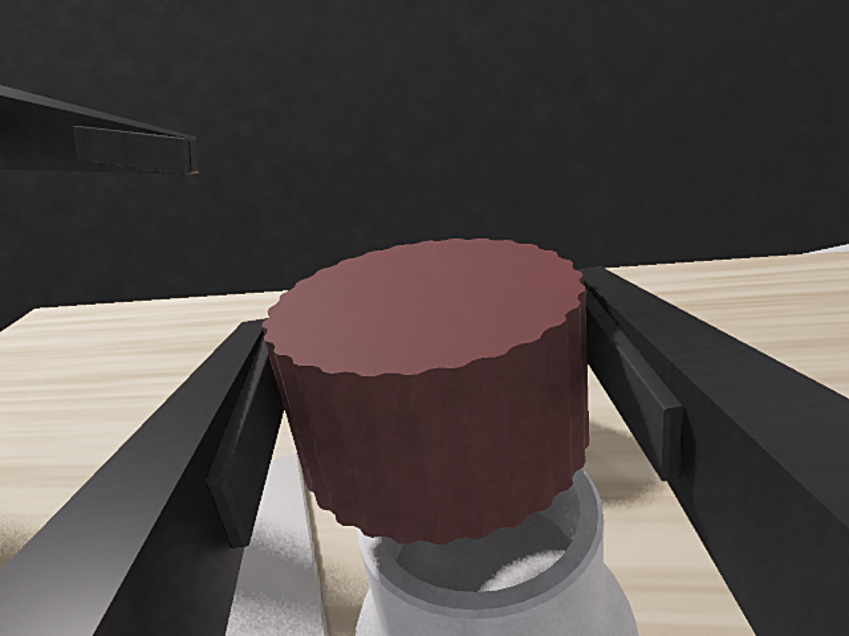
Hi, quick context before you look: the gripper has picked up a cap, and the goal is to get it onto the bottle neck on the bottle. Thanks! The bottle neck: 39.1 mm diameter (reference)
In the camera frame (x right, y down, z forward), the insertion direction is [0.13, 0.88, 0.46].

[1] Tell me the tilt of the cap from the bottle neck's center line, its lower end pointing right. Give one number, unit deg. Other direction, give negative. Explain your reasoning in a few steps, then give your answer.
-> Lower end at (443, 435)
20 mm back along its center line: (425, 322)
If it were straight, that would be at (426, 324)
The difference has a component of 0.5 px left
At about 7.03 px/mm, that's 0.5 / 7.03 = 0.1 mm
Its tail end leans asin(0.1 / 20) = 0° that way
Answer: 0
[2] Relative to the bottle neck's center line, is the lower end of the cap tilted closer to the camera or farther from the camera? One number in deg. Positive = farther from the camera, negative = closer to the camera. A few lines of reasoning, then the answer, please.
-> If it were straight, the cap would be seen about 51° from end-on
It's seen about 53° from end-on
Its tail end leans 53 - 51 = 2° farther from the camera, so its lower end points closer to the camera
Answer: -2
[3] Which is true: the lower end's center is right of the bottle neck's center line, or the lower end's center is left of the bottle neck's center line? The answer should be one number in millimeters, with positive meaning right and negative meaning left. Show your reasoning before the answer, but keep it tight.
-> Lower end at (443, 435), bottle neck at (476, 504)
Gap along the axis ≈ 11.8 mm
Pushed straight on, it lands at (452, 491)
Its miss has a component of 22.6 px left
Scale that way ≈ 6.13 px/mm
Offset = 22.6 / 6.13 = 3.7 mm
Answer: -3.7
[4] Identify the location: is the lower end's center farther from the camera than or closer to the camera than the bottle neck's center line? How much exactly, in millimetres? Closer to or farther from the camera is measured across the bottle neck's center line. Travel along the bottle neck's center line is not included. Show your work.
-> Lower end at (443, 435), bottle neck at (476, 504)
Gap along the axis ≈ 11.8 mm
Pushed straight on, it lands at (452, 491)
Its miss has a component of 16.6 px farther from the camera
Scale that way ≈ 4.49 px/mm
Offset = 16.6 / 4.49 = 3.7 mm
Answer: 3.7 mm farther
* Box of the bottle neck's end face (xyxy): [362, 430, 598, 609]
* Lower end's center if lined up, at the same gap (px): (469, 447)
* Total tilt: 2°
